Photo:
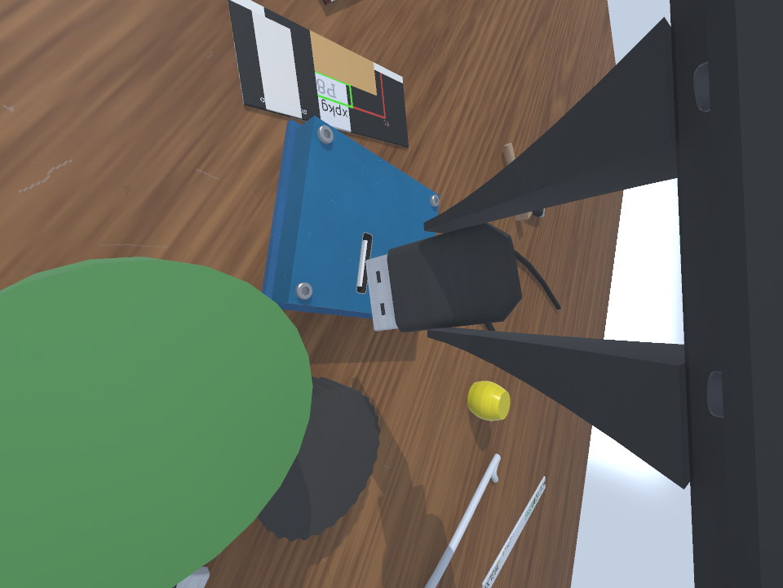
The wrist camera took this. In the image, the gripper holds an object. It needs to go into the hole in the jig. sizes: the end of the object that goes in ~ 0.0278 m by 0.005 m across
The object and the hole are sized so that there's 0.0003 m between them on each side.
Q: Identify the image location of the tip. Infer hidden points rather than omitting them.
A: (373, 295)
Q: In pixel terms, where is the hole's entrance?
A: (364, 263)
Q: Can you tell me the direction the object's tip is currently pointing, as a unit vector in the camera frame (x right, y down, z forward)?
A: [-0.84, 0.16, 0.52]
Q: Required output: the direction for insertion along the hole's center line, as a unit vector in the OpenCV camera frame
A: [-0.71, -0.03, 0.70]
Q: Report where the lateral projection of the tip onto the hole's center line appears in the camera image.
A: (397, 260)
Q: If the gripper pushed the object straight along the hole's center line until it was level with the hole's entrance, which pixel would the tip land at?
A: (340, 293)
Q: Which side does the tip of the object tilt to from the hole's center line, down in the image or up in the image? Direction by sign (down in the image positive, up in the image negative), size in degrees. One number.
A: 10
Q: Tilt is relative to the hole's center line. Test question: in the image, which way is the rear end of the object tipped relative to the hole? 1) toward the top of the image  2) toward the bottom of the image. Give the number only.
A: 1
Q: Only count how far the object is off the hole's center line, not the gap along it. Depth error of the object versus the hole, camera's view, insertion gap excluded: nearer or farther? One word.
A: nearer
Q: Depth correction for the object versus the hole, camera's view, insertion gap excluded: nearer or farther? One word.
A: farther
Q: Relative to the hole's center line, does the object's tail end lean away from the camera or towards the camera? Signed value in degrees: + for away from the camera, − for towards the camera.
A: 13
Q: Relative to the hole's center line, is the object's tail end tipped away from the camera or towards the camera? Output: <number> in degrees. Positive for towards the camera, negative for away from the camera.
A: -13
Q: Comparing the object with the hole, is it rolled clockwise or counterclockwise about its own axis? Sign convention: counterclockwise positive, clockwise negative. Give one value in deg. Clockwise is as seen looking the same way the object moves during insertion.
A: 8
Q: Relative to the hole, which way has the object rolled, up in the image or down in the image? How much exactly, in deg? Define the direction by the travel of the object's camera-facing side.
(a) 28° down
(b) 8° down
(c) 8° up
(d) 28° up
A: b
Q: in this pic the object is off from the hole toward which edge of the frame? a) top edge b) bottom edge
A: b
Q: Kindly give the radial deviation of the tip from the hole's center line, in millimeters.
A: 20.0 mm
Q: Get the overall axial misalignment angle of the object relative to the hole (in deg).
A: 17°
